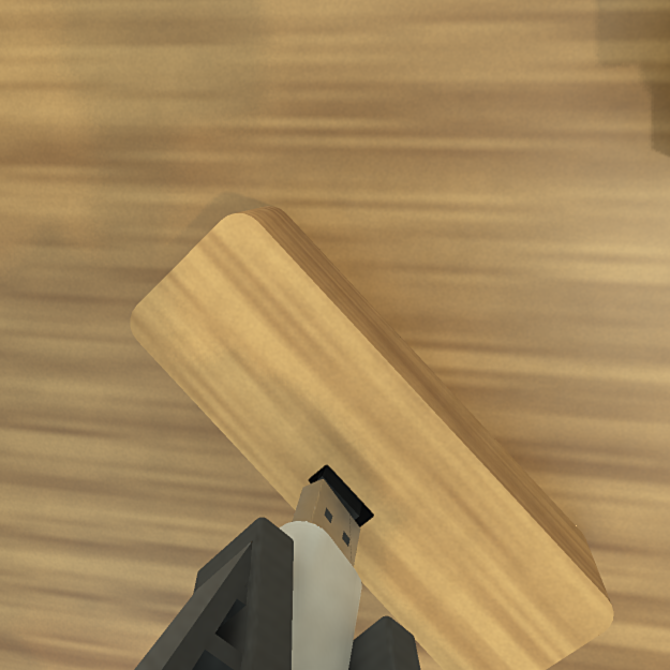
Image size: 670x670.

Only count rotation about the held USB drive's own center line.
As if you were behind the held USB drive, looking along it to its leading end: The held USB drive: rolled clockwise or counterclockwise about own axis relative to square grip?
Clockwise
